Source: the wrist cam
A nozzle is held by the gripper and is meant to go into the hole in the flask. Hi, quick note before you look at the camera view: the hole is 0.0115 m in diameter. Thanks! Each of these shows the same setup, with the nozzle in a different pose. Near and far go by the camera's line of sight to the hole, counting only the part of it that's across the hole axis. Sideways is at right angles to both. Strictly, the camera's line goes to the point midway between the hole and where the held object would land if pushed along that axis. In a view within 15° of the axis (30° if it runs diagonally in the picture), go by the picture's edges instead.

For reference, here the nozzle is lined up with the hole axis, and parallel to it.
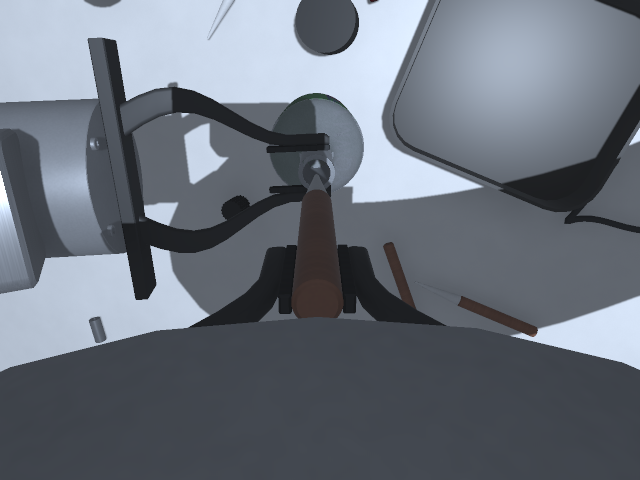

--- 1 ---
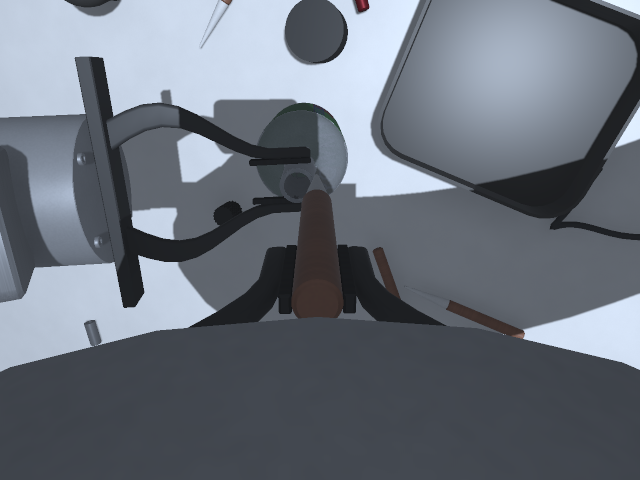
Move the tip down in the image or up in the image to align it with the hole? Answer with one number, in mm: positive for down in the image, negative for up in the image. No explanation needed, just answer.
6.4
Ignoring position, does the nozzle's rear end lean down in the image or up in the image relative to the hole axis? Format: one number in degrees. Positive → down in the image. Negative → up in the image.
0
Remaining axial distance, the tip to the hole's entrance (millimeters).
Hard to tell from nearly end-on: about 0 to 18 mm. A side view would help.

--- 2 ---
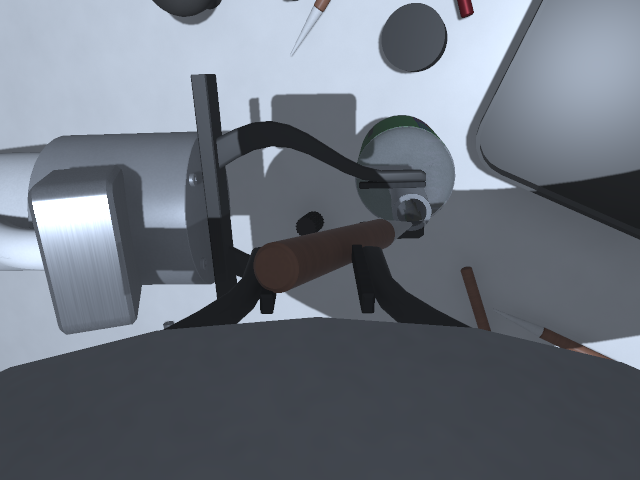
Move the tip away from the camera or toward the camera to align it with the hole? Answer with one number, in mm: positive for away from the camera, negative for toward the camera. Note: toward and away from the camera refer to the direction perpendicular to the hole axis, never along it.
-4.3
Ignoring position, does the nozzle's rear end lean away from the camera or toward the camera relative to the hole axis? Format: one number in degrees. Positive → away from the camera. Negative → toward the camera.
-16
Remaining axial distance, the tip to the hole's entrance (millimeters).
1.2 mm

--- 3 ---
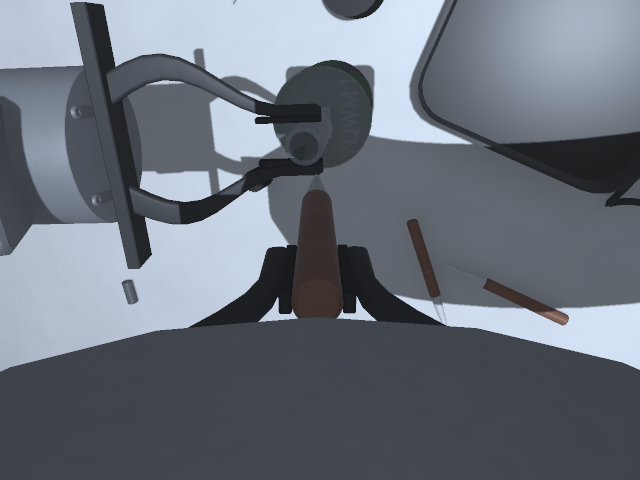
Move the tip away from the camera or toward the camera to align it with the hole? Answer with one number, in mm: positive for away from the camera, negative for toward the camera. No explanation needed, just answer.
-8.2
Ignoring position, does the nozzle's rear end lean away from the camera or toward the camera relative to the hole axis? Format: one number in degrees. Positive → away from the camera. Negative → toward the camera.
-6
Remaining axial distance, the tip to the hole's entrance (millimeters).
Hard to tell from nearly end-on: about 0 to 6 mm. A side view would help.

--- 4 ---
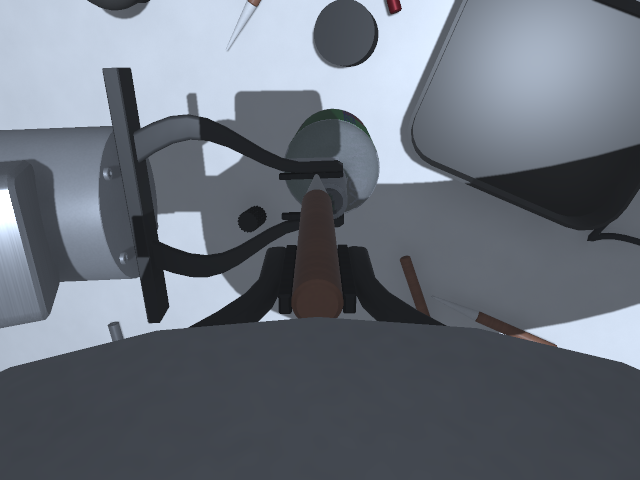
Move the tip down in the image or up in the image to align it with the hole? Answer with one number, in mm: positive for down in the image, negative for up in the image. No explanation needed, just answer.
10.5
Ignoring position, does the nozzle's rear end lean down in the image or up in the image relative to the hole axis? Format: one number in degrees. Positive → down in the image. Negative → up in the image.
0
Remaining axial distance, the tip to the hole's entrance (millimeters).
0.2 mm

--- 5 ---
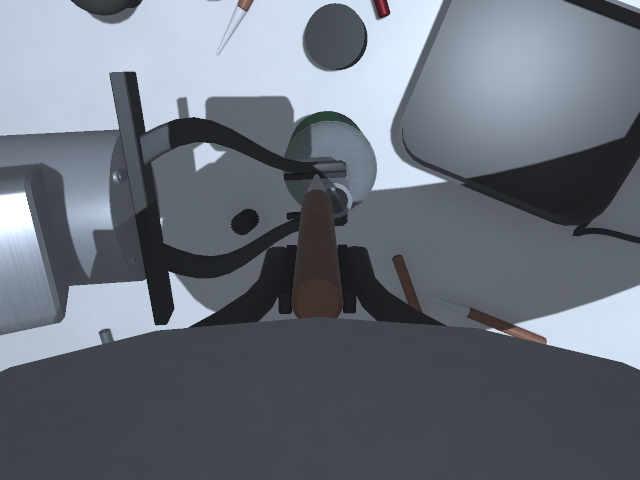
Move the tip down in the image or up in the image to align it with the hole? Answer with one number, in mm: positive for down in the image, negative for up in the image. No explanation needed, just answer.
11.4
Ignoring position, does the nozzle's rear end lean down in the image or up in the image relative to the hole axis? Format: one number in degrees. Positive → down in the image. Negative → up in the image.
0
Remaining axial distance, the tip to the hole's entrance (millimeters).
4.8 mm
